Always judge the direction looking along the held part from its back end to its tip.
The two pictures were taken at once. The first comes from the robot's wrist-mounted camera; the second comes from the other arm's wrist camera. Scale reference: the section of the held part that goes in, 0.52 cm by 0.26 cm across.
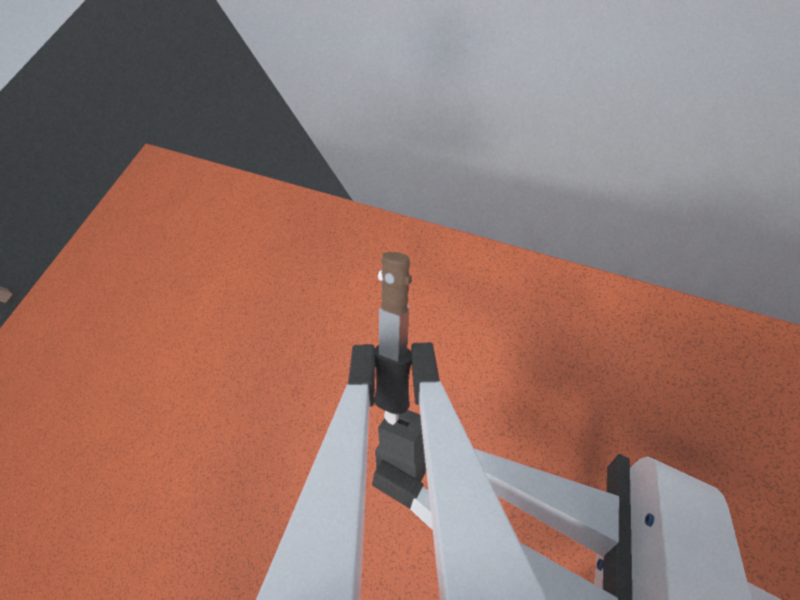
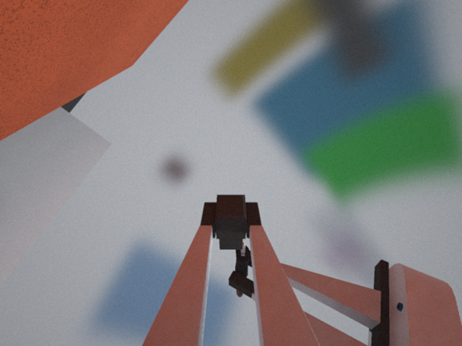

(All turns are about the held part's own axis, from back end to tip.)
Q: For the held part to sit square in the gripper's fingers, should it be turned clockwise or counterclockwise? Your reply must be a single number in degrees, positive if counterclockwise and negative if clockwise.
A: +31.5

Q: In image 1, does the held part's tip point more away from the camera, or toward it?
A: Away

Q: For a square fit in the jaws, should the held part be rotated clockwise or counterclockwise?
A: Counterclockwise
